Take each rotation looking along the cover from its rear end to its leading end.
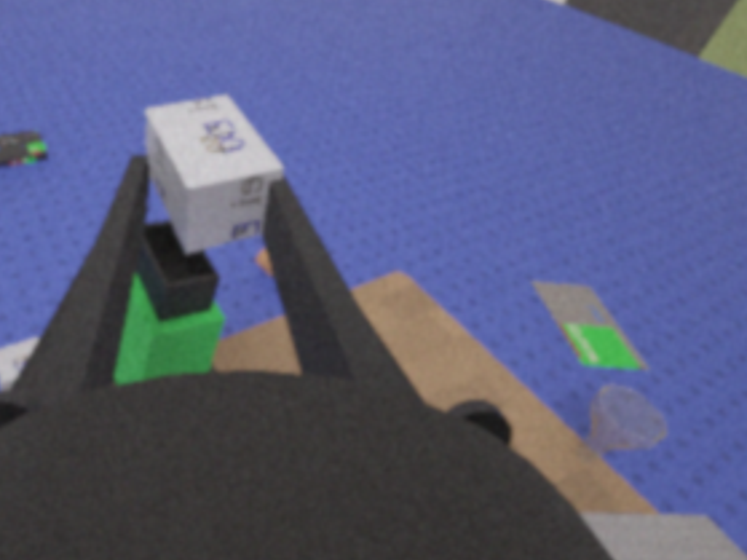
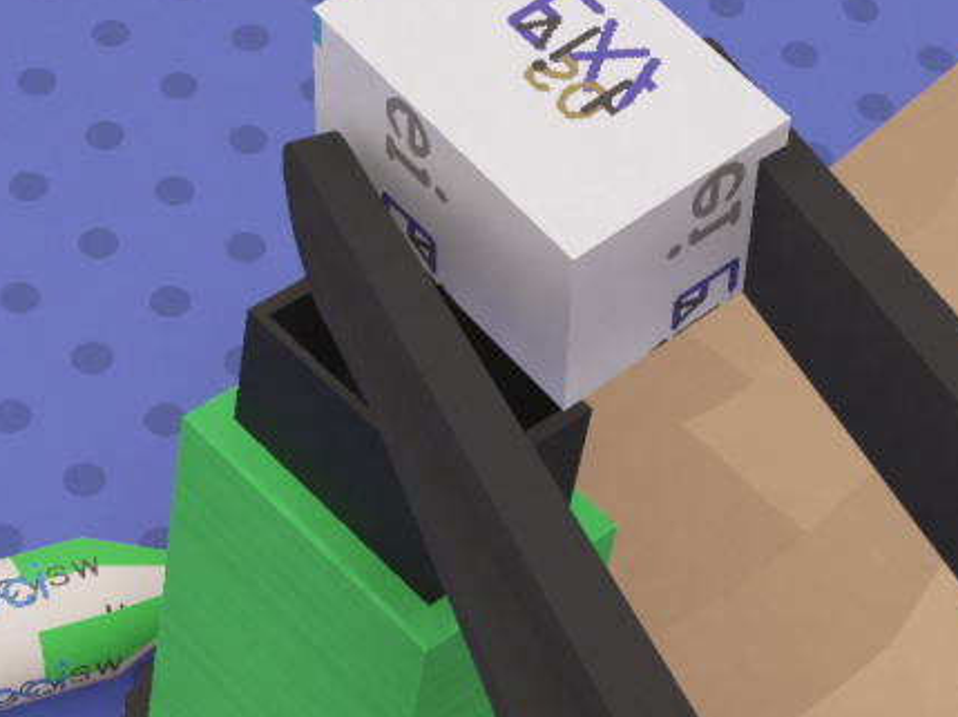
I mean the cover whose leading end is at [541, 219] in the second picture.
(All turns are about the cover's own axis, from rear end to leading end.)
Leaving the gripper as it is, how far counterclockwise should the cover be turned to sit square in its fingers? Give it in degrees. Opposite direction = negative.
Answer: -20
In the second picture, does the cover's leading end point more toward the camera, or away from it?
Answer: Away
